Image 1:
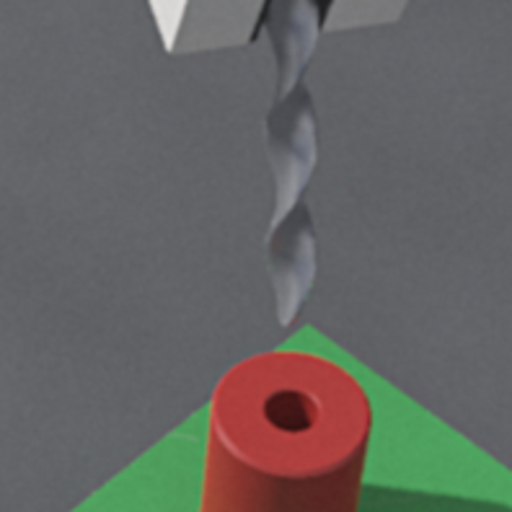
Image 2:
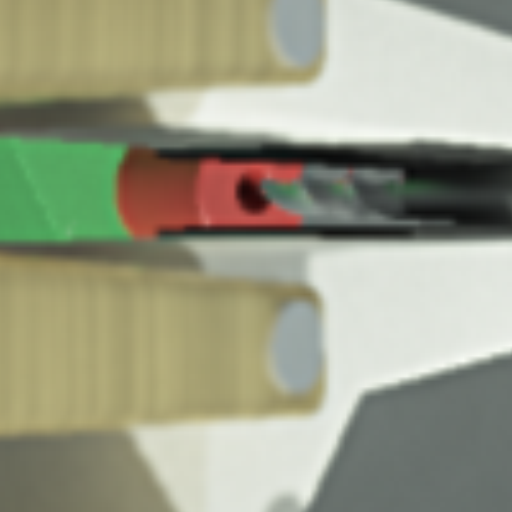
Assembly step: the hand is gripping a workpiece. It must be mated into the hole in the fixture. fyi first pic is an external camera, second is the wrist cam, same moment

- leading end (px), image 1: [289, 310]
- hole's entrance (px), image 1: [292, 409]
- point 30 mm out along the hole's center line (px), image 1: [326, 162]
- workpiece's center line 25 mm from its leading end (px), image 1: [290, 46]
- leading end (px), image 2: [279, 191]
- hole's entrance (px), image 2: [255, 191]
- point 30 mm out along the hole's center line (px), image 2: [450, 195]
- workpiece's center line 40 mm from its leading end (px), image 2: [471, 195]
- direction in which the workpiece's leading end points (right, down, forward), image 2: [-0.48, -0.02, 0.88]
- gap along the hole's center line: 9 mm
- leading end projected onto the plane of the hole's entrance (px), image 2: [228, 190]
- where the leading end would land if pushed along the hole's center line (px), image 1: [280, 379]
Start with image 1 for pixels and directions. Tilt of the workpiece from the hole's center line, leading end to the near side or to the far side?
near side
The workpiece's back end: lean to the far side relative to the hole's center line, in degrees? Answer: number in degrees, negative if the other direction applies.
14
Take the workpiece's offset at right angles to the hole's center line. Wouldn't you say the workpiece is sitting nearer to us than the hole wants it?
No
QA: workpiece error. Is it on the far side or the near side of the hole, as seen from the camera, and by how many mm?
Far side, 3 mm
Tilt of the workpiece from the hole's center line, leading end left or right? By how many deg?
right, 6 degrees
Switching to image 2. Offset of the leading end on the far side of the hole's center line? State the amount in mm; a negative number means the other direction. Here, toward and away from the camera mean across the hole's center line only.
-3
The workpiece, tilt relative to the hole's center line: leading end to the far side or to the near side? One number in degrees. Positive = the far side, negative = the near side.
15
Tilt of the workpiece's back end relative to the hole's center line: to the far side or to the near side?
near side
